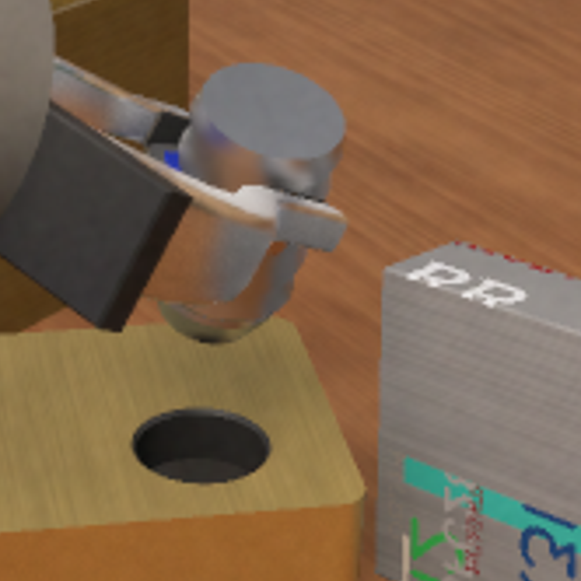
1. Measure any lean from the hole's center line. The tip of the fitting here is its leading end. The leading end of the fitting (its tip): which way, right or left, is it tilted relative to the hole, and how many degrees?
Left, 13°
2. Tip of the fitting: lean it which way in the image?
Right
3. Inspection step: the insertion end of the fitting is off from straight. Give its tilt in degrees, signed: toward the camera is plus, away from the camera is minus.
-13°
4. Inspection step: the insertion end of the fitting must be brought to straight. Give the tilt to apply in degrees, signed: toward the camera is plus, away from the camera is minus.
13°
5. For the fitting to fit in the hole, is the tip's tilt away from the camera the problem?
Yes
